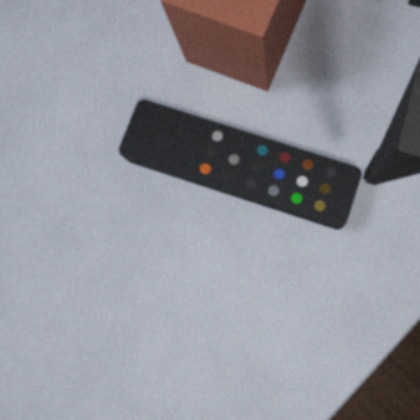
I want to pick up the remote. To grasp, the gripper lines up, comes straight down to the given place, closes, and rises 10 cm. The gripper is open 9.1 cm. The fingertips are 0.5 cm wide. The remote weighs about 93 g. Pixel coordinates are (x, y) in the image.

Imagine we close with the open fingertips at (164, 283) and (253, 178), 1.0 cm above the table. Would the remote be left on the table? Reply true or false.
true
